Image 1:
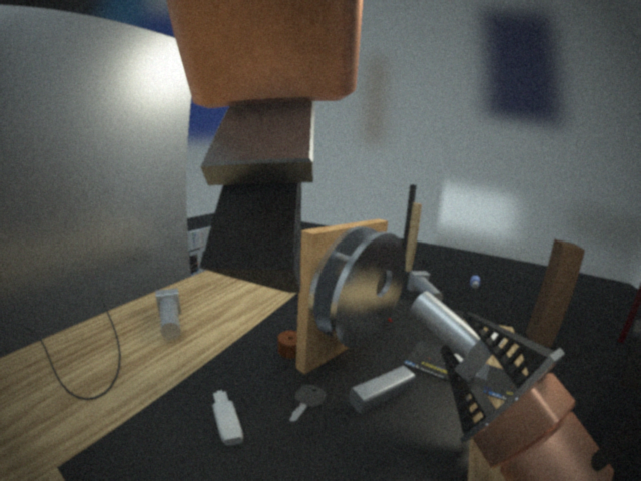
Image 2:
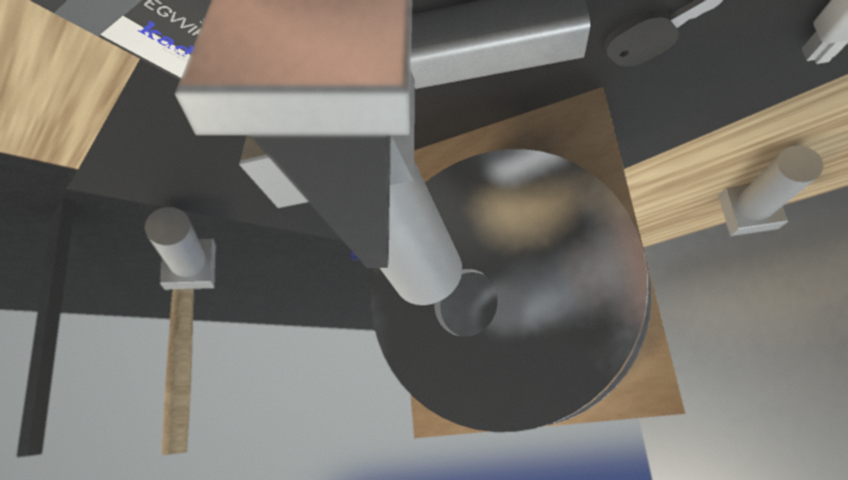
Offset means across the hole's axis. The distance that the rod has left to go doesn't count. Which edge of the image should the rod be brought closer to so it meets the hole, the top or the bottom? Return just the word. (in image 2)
bottom

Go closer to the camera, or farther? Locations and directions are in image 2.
Farther.

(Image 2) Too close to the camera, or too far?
Too close.

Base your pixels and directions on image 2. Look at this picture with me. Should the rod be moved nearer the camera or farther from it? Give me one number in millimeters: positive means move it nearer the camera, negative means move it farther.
-0.7 mm

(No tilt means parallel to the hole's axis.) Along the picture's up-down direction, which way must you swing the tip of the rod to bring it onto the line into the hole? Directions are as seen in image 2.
Upward

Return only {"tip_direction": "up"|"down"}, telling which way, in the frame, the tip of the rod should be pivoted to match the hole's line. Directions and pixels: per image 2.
{"tip_direction": "up"}

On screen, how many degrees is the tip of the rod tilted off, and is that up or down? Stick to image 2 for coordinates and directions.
18.2°, down
